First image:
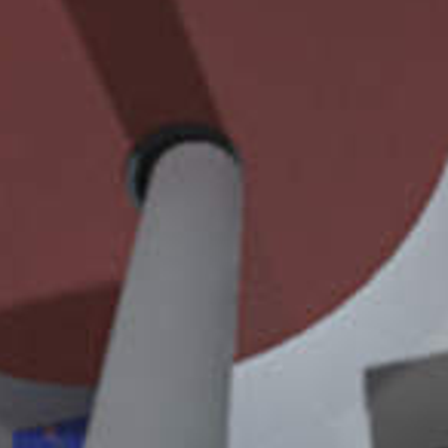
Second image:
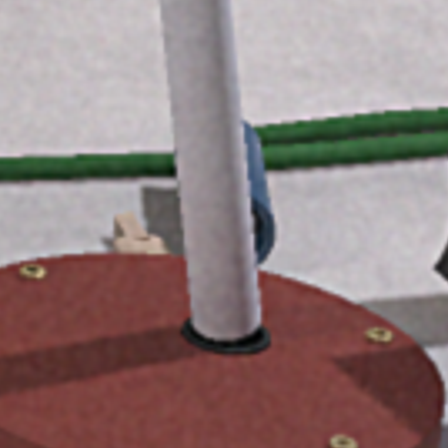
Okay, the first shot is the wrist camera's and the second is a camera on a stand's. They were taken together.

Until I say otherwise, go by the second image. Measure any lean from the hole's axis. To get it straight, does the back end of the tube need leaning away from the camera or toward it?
Away from the camera

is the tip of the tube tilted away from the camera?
yes

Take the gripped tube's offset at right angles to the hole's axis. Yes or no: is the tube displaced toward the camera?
No

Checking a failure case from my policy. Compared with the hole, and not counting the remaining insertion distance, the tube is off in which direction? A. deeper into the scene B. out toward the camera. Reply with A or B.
A

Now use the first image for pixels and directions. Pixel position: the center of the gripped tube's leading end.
(196, 187)

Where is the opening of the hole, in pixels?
(184, 179)

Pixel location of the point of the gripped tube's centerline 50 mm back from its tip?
(179, 300)

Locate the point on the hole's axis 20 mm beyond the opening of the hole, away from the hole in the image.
(198, 245)

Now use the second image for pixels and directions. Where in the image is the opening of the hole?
(226, 331)

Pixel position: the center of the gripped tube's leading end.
(226, 319)

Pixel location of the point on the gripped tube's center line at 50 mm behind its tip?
(207, 121)

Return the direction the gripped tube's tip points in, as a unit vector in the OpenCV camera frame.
[0.17, 0.88, 0.44]

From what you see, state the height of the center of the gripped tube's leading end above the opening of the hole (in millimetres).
2 mm

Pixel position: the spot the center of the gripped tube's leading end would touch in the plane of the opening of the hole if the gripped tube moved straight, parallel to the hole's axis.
(225, 328)

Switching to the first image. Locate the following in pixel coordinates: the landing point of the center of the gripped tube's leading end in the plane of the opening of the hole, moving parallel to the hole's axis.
(195, 180)
